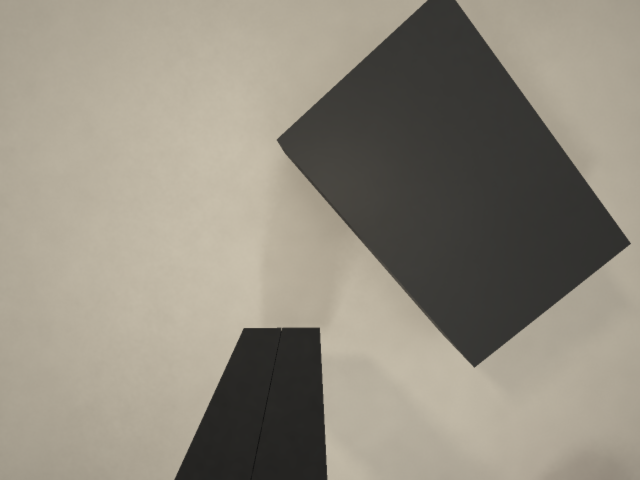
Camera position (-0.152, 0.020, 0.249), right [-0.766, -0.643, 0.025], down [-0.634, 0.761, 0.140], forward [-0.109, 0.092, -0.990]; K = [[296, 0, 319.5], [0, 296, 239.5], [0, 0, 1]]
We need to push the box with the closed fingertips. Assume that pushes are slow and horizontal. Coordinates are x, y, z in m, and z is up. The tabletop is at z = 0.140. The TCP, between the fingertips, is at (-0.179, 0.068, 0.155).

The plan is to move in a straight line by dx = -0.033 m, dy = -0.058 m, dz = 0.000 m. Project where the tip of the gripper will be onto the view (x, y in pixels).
(470, 290)

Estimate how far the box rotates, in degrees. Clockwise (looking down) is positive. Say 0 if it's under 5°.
-30

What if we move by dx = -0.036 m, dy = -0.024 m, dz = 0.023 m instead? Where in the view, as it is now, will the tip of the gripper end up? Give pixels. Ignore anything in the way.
(433, 417)
